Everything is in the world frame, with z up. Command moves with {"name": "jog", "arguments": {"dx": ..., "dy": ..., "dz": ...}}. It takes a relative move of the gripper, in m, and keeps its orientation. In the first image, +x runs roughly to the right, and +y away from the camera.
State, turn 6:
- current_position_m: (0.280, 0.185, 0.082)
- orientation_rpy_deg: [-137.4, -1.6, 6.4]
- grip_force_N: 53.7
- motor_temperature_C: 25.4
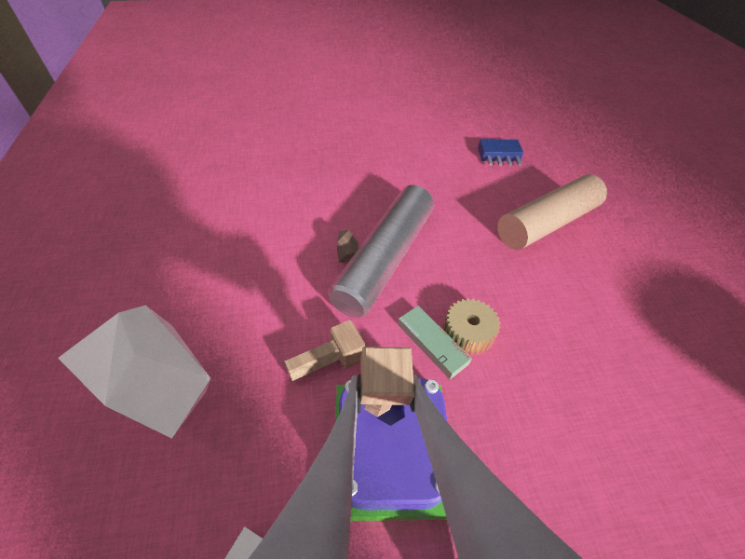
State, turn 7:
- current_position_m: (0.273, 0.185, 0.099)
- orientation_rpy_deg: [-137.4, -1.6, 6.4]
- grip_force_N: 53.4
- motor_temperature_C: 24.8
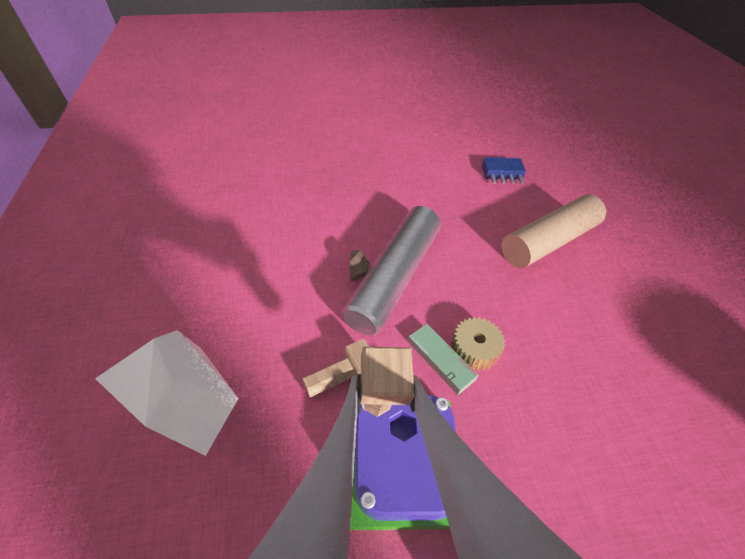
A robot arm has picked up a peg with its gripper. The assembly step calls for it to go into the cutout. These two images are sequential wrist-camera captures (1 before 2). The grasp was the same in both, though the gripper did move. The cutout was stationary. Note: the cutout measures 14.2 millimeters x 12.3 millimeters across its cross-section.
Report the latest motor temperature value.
24.8 C

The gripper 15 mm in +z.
{"name": "jog", "arguments": {"dx": 0.000, "dy": 0.000, "dz": 0.015}}
